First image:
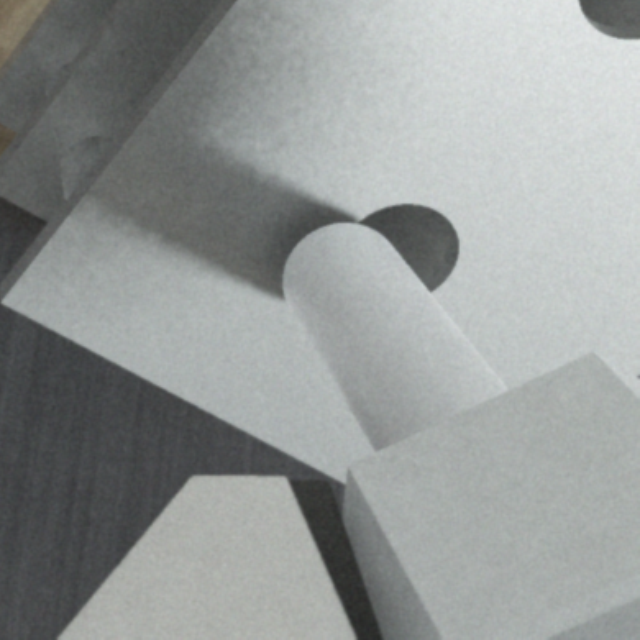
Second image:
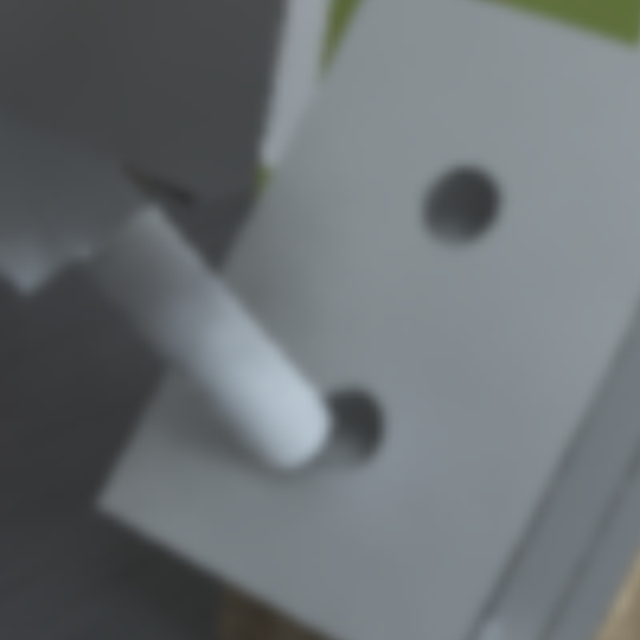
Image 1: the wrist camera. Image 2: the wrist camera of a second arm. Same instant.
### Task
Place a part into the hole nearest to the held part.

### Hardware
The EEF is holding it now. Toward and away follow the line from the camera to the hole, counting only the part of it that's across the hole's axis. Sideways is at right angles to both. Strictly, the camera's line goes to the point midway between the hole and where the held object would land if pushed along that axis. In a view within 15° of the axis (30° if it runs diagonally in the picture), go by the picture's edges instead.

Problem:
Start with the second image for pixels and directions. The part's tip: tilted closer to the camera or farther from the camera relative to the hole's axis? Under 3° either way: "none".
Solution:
Closer
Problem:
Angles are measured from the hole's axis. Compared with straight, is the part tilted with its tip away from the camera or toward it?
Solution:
It's tilted with its tip toward the camera.
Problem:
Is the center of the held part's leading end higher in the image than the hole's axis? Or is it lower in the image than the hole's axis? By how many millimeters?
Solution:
Lower, 2.8 mm
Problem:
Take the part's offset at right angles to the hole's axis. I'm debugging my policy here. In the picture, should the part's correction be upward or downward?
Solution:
Upward
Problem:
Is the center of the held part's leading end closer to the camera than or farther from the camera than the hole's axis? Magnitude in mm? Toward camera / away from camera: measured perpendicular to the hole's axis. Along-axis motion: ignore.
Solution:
Farther, 3.1 mm
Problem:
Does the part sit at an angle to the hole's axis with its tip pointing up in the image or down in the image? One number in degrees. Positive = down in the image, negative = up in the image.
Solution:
+10
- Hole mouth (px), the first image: (399, 254)
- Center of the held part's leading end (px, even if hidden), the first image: (339, 276)
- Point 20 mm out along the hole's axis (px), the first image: (492, 452)
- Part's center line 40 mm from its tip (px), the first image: (563, 599)
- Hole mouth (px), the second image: (345, 429)
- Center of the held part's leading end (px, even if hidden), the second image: (292, 433)
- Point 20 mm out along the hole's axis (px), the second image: (240, 357)
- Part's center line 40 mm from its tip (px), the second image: (48, 163)
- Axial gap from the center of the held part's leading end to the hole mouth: 2.0 mm
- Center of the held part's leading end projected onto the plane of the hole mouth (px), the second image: (302, 439)
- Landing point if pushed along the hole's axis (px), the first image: (332, 259)
